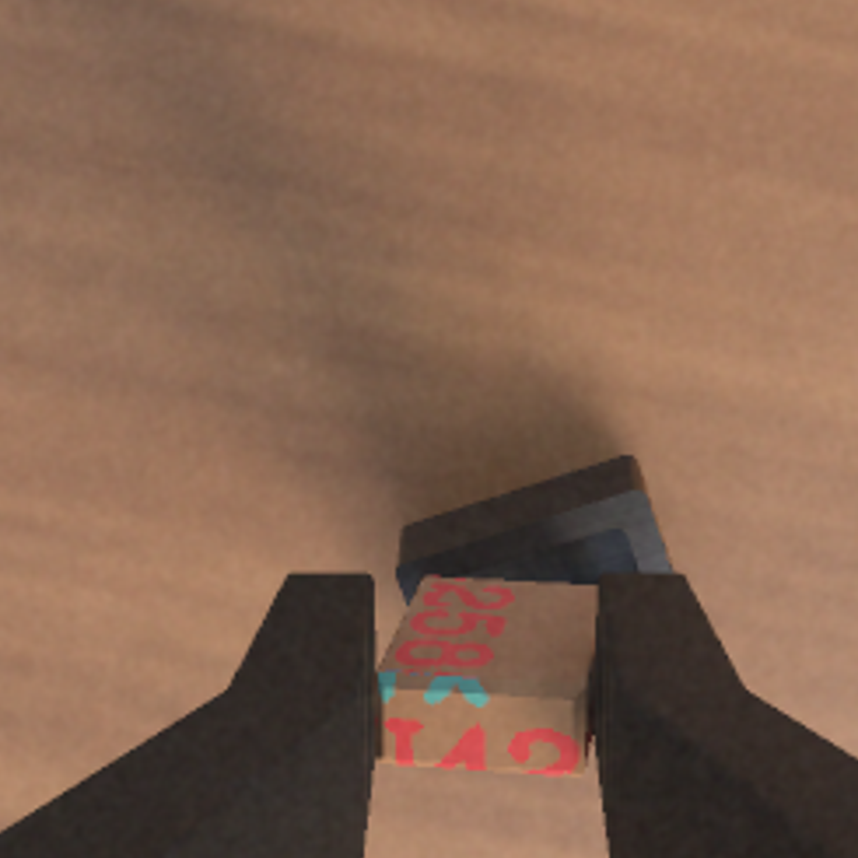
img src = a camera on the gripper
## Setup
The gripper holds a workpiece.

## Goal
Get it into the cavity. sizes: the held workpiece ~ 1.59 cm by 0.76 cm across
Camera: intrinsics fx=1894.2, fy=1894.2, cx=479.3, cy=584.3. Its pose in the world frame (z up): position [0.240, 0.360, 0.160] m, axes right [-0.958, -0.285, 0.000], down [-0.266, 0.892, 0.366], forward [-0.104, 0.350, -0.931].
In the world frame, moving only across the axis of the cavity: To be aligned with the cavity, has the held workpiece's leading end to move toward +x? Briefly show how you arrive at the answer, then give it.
Move to the right ≈ 2.4 mm, along [-0.94, -0.35, 0.00]
Move away from the viewer ≈ -0.7 mm, along [-0.35, 0.94, 0.00]
x: 2.4 × -0.94 + -0.7 × -0.35 = -2.0 mm
=> No

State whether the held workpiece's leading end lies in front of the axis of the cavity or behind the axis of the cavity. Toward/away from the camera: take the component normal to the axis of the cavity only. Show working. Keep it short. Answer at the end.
Leading end at (516, 619), cavity at (543, 600)
Gap along the axis ≈ 2.0 mm
Pushed straight in, it lands at (515, 610)
Its miss has a component of 7.9 px away from the viewer
Scale that way ≈ 10.86 px/mm
Offset = 7.9 / 10.86 = 0.7 mm
=> Behind

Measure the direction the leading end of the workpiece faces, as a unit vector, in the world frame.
[-0.14, -0.04, -0.99]

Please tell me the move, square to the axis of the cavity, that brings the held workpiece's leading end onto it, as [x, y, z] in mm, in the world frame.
[-2.0, -1.5, 0.0]

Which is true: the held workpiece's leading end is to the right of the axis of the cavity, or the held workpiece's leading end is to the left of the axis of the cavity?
Left

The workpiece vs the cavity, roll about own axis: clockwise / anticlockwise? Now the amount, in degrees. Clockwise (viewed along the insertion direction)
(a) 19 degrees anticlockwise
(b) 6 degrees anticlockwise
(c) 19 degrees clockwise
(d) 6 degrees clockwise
c

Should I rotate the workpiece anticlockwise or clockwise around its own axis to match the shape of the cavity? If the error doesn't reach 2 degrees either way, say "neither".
Anticlockwise

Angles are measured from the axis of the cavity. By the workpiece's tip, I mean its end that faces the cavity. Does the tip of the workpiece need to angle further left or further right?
Further left

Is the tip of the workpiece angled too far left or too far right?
Too far right

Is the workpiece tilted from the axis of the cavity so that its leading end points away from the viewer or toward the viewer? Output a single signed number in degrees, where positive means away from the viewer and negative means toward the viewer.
+1

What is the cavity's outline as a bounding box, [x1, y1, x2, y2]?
[431, 524, 653, 674]

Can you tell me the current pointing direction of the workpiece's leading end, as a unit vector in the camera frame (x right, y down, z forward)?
[0.15, -0.36, 0.92]

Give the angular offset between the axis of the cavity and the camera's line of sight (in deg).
22

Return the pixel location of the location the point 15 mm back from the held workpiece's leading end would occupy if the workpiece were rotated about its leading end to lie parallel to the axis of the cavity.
(519, 693)
